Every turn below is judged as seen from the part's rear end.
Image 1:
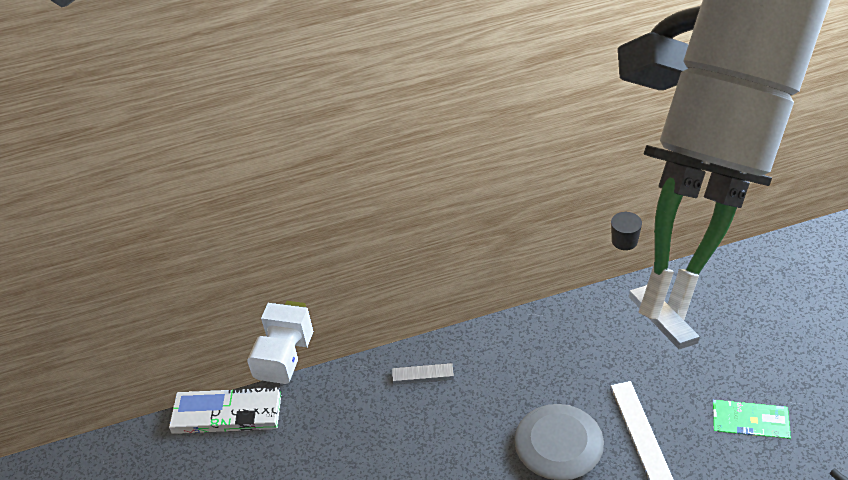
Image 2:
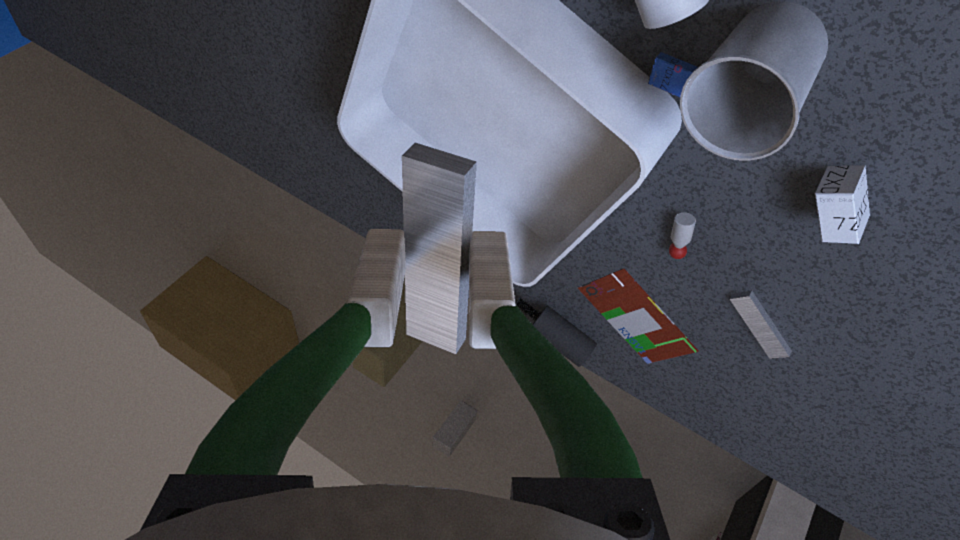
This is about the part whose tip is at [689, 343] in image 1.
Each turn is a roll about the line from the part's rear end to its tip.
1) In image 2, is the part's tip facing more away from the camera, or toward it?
Away
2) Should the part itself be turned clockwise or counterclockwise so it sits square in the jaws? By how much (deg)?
25.4° counterclockwise
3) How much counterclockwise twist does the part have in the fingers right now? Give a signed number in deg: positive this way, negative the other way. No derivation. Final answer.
-25.4
